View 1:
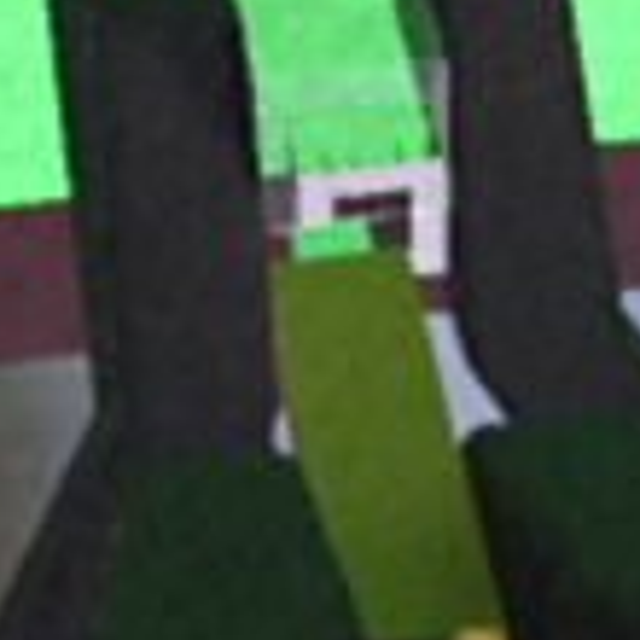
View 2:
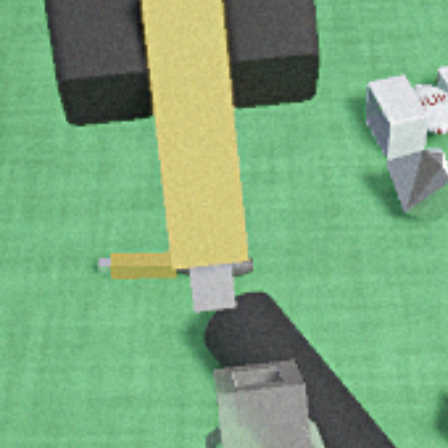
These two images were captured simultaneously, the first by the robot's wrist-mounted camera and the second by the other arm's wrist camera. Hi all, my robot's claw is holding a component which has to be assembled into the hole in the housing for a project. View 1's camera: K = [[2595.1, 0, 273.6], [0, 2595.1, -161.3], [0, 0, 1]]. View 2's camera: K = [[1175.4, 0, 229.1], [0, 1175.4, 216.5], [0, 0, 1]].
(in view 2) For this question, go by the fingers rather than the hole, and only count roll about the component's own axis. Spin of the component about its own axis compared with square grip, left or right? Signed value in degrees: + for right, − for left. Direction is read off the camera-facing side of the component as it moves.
0

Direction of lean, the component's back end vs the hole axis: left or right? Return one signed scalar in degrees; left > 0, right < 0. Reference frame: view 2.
0

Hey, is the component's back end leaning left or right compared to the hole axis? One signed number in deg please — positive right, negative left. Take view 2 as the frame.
0

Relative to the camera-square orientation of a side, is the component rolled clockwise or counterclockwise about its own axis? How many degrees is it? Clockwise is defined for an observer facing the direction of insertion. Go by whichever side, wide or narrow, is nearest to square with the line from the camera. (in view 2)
Can't tell exactly from this view: probably between 17 degrees clockwise and 14 degrees counterclockwise. I'd look again from closer, or from another side.

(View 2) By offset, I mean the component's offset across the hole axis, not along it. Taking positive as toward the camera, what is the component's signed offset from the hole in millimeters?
-3.7 mm

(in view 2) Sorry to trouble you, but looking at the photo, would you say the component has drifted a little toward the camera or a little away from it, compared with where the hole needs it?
away

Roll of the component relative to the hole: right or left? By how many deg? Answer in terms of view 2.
0 degrees

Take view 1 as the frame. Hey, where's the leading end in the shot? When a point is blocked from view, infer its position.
[328, 250]

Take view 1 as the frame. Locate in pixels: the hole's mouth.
[373, 223]

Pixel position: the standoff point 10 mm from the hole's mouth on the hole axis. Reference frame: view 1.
[402, 342]

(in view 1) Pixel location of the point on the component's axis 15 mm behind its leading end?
[371, 448]

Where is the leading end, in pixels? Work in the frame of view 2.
[214, 305]

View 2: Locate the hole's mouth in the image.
[257, 376]

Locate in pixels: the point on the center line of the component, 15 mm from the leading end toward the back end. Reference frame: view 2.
[197, 152]

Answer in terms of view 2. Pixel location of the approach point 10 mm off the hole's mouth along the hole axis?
[246, 274]

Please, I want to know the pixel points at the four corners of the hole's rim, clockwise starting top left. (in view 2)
[234, 372], [277, 367], [281, 380], [236, 385]

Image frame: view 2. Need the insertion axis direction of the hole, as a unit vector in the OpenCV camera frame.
[0.10, 0.98, 0.16]

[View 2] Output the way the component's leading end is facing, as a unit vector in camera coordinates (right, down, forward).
[0.10, 0.98, 0.16]

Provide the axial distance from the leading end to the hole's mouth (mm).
6.5

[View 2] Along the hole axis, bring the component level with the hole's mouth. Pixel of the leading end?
[221, 369]

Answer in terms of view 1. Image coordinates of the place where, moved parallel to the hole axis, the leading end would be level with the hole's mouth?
[312, 176]

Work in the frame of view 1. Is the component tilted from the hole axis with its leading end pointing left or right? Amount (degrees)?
0 degrees
